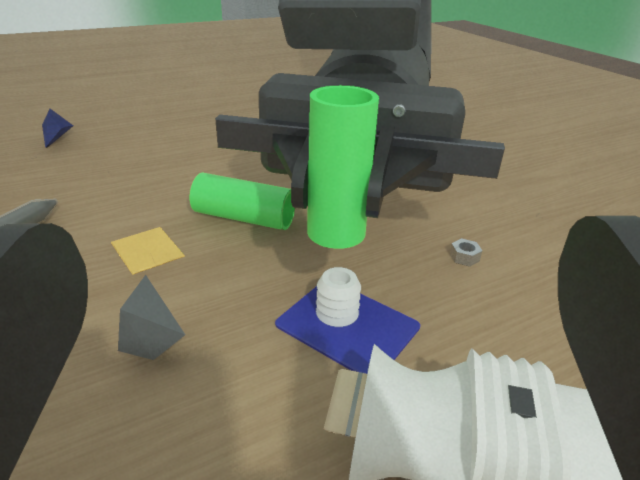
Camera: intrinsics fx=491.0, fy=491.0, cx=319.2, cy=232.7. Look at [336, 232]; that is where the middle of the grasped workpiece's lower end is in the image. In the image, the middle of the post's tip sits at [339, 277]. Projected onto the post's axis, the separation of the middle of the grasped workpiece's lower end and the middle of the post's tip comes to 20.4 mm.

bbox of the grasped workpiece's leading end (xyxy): [307, 217, 365, 249]
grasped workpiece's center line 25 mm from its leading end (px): [339, 172]
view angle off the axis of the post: 52°
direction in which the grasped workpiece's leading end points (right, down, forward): [-0.03, 0.84, 0.54]
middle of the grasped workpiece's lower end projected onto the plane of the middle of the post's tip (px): [333, 275]
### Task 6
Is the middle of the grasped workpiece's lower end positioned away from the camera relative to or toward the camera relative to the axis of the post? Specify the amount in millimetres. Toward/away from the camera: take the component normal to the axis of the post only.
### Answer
1.3 mm away
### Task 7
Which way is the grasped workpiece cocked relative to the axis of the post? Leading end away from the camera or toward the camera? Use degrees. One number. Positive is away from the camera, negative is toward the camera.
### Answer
0
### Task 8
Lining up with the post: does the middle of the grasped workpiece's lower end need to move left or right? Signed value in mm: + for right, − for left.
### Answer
+2.4
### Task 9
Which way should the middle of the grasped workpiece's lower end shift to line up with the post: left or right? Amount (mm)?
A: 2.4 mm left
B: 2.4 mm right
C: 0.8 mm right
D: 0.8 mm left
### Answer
B
